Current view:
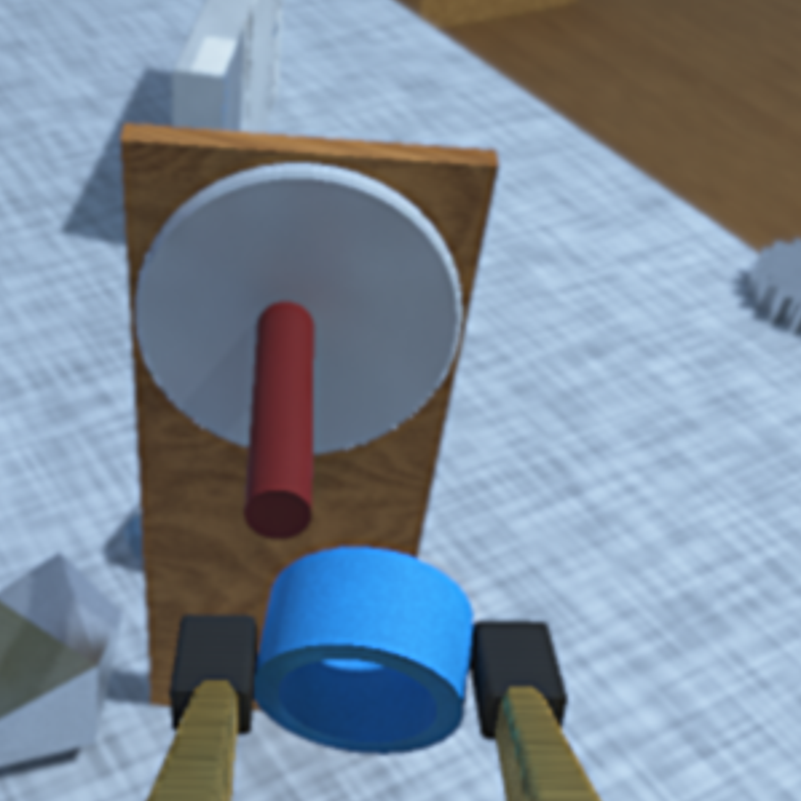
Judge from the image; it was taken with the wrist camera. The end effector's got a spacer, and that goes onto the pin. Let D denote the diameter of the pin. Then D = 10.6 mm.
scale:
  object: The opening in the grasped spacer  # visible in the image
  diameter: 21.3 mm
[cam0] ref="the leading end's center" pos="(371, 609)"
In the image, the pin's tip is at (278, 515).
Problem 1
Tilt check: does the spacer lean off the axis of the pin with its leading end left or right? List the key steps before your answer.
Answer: Leading end at (371, 609)
10 mm back along its center line: (362, 670)
If it were straight, that would be at (373, 665)
The difference has a component of 10.7 px left
At about 7.44 px/mm, that's 10.7 / 7.44 = 1.4 mm
Its tail end leans asin(1.4 / 10) = 8° that way, so its leading end points right
So: Right
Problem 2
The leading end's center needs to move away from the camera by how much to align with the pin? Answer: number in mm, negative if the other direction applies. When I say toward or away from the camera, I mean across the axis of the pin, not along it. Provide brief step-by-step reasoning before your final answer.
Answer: Leading end at (371, 609), pin at (278, 515)
Gap along the axis ≈ 22.8 mm
Pushed straight on, it lands at (367, 499)
Its miss has a component of 16.1 px toward the camera
Scale that way ≈ 4.83 px/mm
Offset = 16.1 / 4.83 = 3.3 mm
So: 3.3
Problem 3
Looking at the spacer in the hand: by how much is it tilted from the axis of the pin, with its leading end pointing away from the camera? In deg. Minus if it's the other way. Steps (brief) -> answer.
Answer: Leading end at (371, 609)
10 mm back along its center line: (362, 670)
If it were straight, that would be at (373, 665)
The difference has a component of 6.2 px away from the camera
At about 4.72 px/mm, that's 6.2 / 4.72 = 1.3 mm
Its tail end leans asin(1.3 / 10) = 7° that way, so its leading end points toward the camera
So: -7
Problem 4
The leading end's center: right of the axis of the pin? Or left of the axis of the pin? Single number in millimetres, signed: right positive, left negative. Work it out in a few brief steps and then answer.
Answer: Leading end at (371, 609), pin at (278, 515)
Gap along the axis ≈ 22.8 mm
Pushed straight on, it lands at (367, 499)
Its miss has a component of 89.4 px right
Scale that way ≈ 6.51 px/mm
Offset = 89.4 / 6.51 = 13.7 mm
So: 13.7
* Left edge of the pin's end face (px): (244, 515)
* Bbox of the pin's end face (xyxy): [244, 489, 312, 539]
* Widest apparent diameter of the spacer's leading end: 203 px
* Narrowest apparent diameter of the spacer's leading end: 115 px
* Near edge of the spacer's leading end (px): (373, 547)
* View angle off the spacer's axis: 55 deg
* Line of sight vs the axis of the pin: 43 deg
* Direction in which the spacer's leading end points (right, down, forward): [0.16, -0.84, 0.52]
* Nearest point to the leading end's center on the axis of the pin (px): (273, 625)
